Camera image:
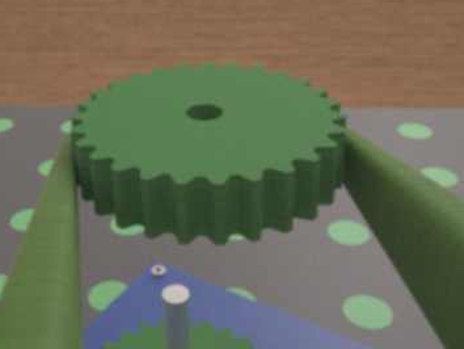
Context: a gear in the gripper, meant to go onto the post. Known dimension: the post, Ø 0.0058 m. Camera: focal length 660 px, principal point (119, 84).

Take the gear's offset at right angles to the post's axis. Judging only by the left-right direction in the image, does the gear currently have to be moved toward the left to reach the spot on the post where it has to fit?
Yes
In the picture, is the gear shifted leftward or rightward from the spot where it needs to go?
It's shifted rightward.
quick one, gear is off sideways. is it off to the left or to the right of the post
to the right
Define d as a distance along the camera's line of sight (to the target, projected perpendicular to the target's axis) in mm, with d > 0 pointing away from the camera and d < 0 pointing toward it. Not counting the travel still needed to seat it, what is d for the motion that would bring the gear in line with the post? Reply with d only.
-1.4
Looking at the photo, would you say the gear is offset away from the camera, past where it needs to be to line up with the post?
Yes
